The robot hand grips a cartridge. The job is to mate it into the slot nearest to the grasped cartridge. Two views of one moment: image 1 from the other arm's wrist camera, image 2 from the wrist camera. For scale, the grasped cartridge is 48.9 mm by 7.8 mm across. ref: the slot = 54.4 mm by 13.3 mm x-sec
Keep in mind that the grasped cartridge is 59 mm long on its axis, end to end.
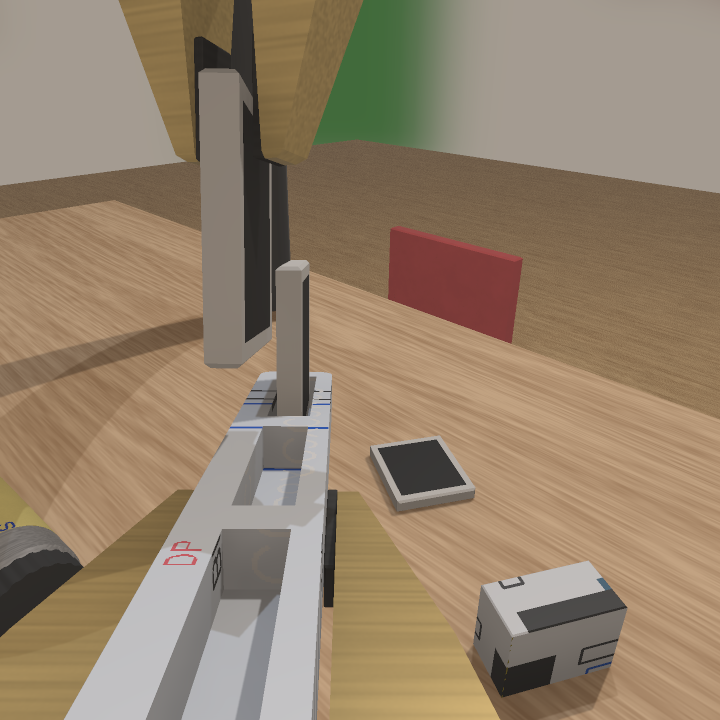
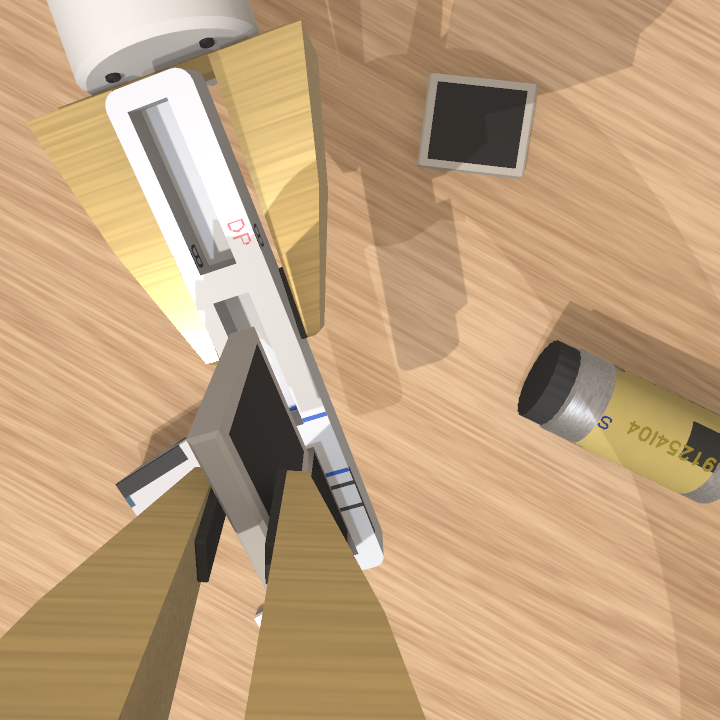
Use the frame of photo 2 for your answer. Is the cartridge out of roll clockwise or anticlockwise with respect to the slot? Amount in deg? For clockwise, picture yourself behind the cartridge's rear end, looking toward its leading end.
Clockwise, 0.9°
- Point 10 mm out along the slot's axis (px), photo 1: [276, 421]
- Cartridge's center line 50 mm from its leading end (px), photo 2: [249, 495]
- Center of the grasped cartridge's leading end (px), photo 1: [243, 353]
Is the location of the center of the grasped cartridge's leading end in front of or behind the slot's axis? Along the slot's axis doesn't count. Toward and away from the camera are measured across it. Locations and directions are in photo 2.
In front
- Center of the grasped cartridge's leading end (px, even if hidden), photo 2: [271, 395]
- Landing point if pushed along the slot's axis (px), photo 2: [281, 361]
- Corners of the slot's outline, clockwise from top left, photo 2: [213, 303], [248, 292], [304, 423], [271, 433]
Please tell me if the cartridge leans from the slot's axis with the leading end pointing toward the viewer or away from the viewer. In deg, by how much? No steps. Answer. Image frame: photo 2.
Toward, 2.8°
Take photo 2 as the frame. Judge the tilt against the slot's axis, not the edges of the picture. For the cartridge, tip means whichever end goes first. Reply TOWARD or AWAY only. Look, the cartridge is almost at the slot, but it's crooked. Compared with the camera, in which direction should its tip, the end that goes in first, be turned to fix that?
AWAY
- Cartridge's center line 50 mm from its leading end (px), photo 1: [241, 141]
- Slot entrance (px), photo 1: [276, 459]
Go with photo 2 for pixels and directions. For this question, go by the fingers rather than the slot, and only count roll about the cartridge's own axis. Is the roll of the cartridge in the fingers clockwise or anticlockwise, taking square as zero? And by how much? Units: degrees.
Anticlockwise, 21.1°
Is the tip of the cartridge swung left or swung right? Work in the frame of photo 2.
It's swung left.
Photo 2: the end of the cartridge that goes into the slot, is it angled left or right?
left
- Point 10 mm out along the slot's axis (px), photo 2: [256, 378]
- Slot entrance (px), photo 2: [260, 366]
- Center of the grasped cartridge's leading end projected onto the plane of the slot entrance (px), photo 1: [245, 457]
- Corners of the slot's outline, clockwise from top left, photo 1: [263, 426], [308, 426], [295, 505], [231, 505]
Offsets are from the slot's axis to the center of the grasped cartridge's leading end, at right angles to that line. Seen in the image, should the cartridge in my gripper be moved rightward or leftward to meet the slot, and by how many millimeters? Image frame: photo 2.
Leftward, 6.6 mm
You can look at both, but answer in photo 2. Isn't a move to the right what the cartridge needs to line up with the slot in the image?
No
